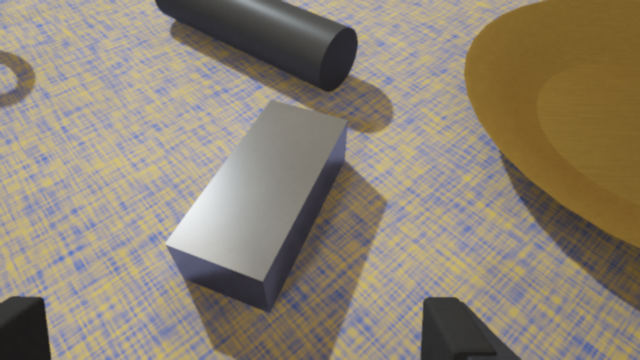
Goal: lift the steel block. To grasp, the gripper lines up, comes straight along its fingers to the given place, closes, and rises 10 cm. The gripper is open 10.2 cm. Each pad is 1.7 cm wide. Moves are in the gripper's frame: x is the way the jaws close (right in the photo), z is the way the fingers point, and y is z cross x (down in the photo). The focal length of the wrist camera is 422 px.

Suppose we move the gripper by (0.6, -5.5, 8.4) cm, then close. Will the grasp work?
No
